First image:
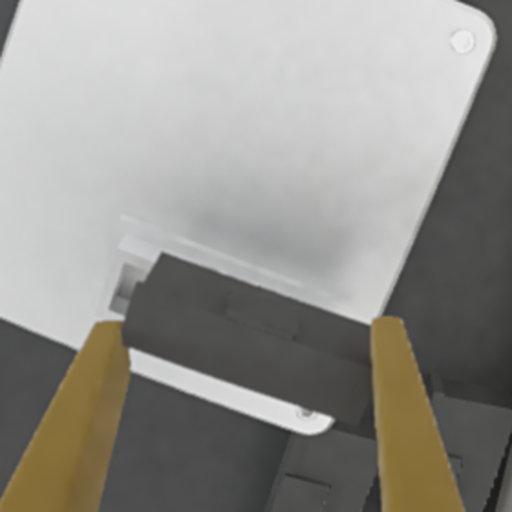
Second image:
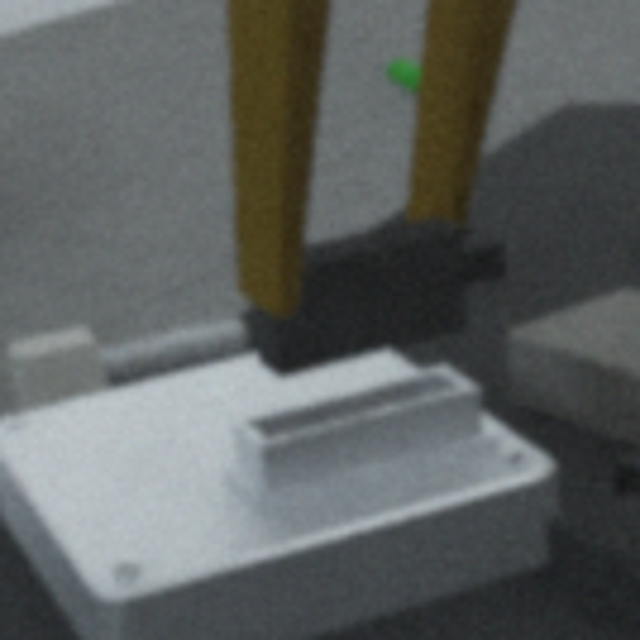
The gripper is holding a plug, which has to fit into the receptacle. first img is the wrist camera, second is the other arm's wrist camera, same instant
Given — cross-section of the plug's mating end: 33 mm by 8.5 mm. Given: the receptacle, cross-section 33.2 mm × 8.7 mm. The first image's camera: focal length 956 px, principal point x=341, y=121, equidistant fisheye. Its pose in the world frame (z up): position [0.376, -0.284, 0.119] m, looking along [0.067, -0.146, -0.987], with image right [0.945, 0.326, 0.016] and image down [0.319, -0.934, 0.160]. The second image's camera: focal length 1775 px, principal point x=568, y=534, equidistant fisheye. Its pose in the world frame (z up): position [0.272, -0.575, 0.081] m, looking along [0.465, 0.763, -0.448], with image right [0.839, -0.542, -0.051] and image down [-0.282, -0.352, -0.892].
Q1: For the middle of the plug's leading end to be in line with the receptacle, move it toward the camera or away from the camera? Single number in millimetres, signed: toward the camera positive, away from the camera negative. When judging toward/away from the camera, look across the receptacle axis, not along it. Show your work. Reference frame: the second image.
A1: The second image: leading end at x=364, y=346, receptacle at x=355, y=404
The first image: leading end at x=257, y=312, receptacle at x=213, y=324
Let g be the gap along the axis, d the offset away from the second image's camera, and s the offset to the right in the second image
s ≈ 2.3 mm
In the second image it looks 8.9 mm out along the axis: 0.93 g + 0.37 d = 8.9
In the first image it looks -3.6 mm out along the axis: 0.38 g - 0.83 d + 0.4 s = -3.6
Solving: g = 6.3 mm, d = 8.3 mm
So: 8.3
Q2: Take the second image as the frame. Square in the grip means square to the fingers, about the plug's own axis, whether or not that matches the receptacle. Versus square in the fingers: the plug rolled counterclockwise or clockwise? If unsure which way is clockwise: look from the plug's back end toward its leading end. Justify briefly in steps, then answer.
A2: Across its leading end, its midline runs from x=268, y=372 to x=456, y=322
Square in the fingers, that would run from x=291, y=382 to x=432, y=314
So it's rolled about 22° clockwise
So: clockwise
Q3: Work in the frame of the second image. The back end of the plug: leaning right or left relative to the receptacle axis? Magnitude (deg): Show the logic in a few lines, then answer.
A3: Leading end at x=364, y=346
10 mm back along its center line: x=358, y=287
If it were straight, that would be at x=358, y=286
The difference has a component of 0.0 px left
At about 6.42 px/mm, that's 0.0 / 6.42 = 0.0 mm
Its back end leans asin(0.0 / 10) = 0° that way
So: 0°
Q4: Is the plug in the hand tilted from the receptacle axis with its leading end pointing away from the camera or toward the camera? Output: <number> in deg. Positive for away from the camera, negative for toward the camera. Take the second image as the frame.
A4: 1
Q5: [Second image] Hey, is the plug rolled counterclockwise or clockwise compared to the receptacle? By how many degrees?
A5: counterclockwise, 1°
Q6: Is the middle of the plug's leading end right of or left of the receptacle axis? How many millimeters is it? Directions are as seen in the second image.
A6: right, 2.3 mm
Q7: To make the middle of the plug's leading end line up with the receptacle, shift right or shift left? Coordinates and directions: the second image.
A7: left
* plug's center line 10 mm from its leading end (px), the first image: x=251, y=338
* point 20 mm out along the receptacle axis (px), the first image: x=198, y=376
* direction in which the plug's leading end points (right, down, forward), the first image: [-0.01, -0.17, 0.99]
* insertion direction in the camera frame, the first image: [-0.02, -0.16, 0.99]
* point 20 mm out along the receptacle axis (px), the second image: x=342, y=281
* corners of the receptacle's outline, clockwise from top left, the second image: x=246, y=421, x=438, y=371, x=463, y=387, x=266, y=439
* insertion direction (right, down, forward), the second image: [0.05, 0.89, 0.45]
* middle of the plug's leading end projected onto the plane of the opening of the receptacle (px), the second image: x=368, y=383
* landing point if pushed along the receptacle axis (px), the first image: x=260, y=298
